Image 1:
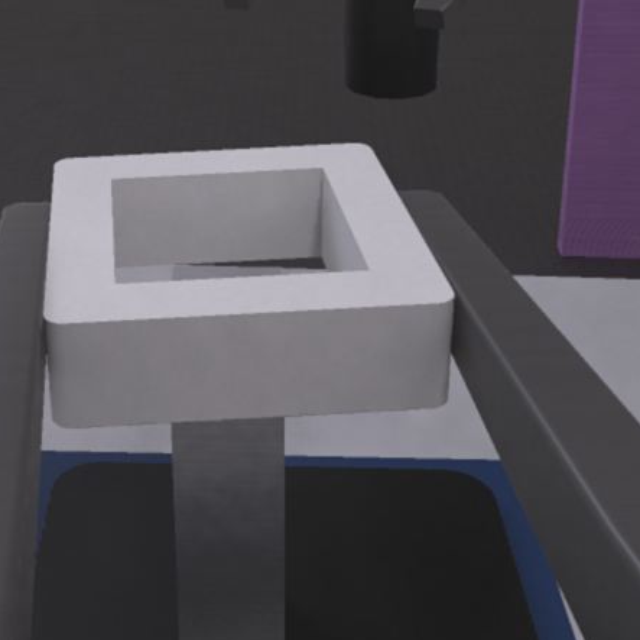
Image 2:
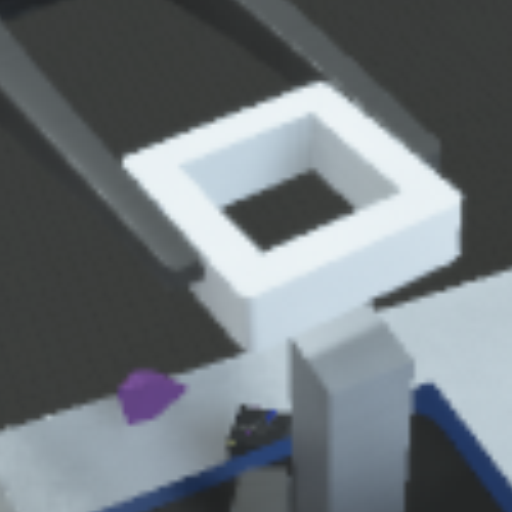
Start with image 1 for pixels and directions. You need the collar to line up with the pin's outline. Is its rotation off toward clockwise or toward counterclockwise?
It's off toward counterclockwise.

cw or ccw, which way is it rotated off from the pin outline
ccw

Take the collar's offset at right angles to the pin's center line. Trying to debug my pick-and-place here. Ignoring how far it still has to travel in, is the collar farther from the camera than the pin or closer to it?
Closer

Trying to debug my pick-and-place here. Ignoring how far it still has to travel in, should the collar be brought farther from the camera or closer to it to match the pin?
Farther
